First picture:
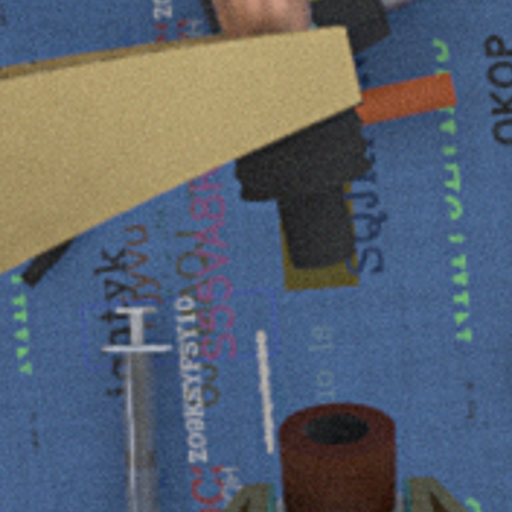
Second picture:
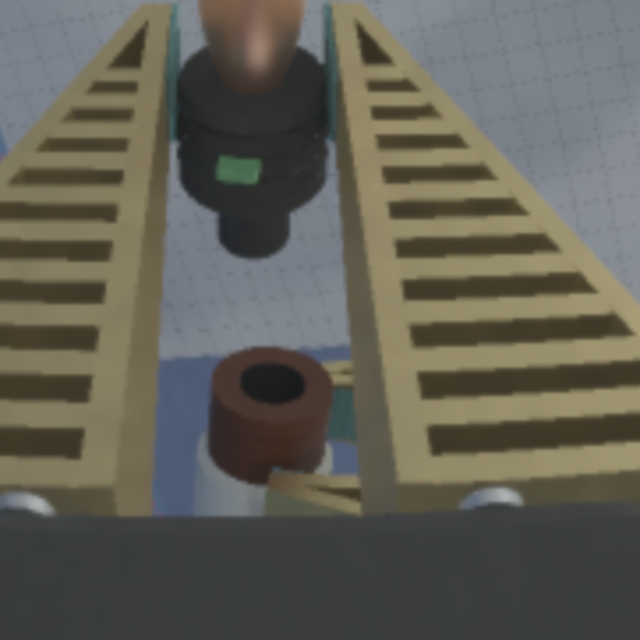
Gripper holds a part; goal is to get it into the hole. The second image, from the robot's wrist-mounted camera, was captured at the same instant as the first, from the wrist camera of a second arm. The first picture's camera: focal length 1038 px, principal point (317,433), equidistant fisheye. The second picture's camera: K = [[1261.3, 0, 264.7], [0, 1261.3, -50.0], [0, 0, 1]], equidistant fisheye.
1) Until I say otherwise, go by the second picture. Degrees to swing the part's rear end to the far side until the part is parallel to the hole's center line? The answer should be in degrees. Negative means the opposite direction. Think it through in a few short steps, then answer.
If it were straight, the part would be seen about 58° from end-on
It's seen about 48° from end-on
Its rear end leans 58 - 48 = 10° to the near side, so its tip points to the far side
=> 10

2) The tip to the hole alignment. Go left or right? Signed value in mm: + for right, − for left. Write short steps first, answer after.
Tip at (253,236), hole at (272,382)
Gap along the axis ≈ 27.8 mm
Pushed straight in, it lands at (241,381)
Its miss has a component of 31.6 px left
Scale that way ≈ 6.3 px/mm
Offset = 31.6 / 6.3 = 5.0 mm
=> 5.0

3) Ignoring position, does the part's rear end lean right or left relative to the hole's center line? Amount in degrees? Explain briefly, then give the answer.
Tip at (253,236)
30 mm back along its center line: (252,70)
If it were straight, that would be at (269,52)
The difference has a component of 14.9 px left
At about 7.37 px/mm, that's 14.9 / 7.37 = 2.0 mm
Its rear end leans asin(2.0 / 30) = 4° that way, so its tip points right
=> 4° left

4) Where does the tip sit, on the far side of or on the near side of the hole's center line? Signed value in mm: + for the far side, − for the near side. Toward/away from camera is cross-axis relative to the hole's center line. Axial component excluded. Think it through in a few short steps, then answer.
The second picture: tip at (253,236), hole at (272,382)
The first picture: tip at (324,258), hole at (336,429)
Let g be the gap along the axis, d the offset away from the second picture's camera, and s the offset to the right in the second picture
s ≈ -5.0 mm
In the second picture it looks 21.4 mm out along the axis: 0.78 g + 0.63 d + 0.01 s = 21.4
In the first picture it looks -0.8 mm across the axis (right is positive): 1.0 d + 0.09 s = -0.8
Solving: g = 27.8 mm, d = -0.4 mm
=> -0.4
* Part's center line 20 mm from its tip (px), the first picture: (295,136)
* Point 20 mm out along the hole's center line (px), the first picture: (332,315)
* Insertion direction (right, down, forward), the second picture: [-0.08, 0.94, 0.33]
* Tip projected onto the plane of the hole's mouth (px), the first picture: (331,415)

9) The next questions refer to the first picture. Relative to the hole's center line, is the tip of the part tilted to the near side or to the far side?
Near side
